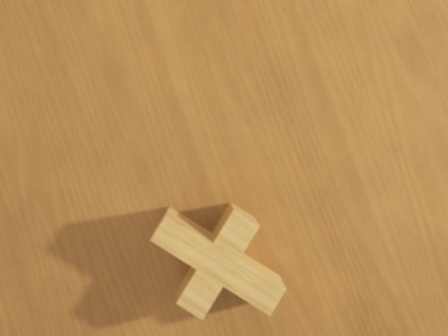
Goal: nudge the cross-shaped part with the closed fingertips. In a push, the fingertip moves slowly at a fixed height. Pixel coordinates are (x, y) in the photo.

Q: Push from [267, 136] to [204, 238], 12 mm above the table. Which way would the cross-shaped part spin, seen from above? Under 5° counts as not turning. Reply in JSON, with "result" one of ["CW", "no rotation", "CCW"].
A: {"result": "CCW"}
